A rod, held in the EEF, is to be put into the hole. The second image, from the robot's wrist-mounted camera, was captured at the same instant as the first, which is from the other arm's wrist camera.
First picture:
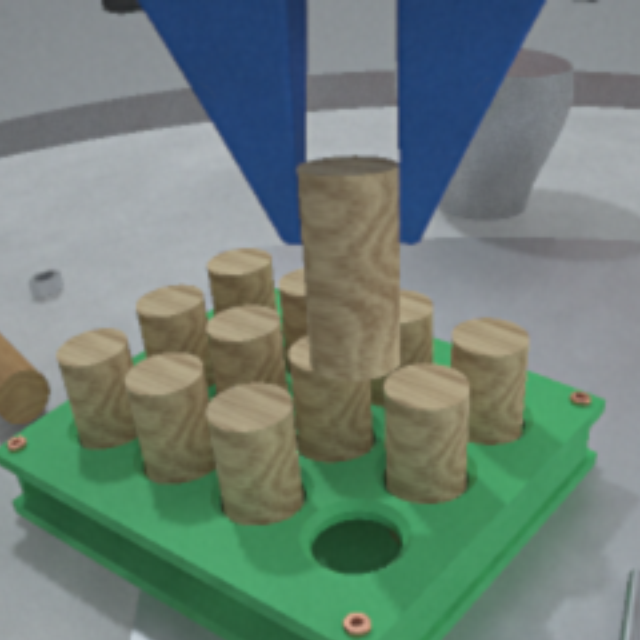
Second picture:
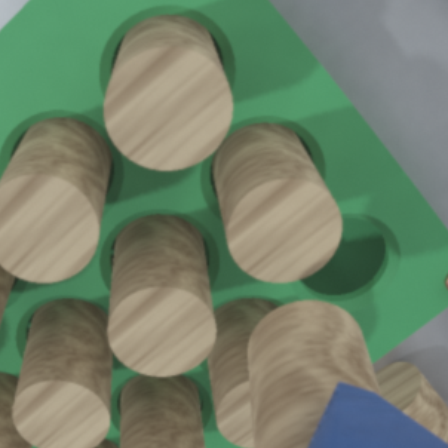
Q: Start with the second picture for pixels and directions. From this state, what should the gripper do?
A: Tilt the rod's rear end 5° right and 4° to the far side, pivoting on its leading end. Shift the rod 13.1 mm right and 10.9 mm to the far side. Then slide it straight in.
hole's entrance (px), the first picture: (355, 535)
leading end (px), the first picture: (355, 360)
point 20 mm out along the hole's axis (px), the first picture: (351, 465)
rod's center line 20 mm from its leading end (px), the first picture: (352, 273)
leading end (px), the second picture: (306, 350)
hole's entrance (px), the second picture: (345, 265)
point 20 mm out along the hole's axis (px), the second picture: (371, 316)
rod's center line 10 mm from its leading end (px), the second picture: (313, 387)
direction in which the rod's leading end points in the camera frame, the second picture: [-0.15, -0.49, 0.86]
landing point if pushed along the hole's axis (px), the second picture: (272, 249)
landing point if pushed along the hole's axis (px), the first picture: (361, 486)
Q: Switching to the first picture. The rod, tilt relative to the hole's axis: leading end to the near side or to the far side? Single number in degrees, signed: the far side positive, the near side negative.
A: -6
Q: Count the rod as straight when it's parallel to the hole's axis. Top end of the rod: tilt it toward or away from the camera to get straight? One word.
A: toward
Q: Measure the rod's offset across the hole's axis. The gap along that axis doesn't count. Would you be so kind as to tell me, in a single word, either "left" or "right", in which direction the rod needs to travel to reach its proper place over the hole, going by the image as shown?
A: left
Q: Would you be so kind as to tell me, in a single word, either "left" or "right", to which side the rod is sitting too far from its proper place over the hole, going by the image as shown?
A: right
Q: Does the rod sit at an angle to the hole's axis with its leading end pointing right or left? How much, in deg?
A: 1° left
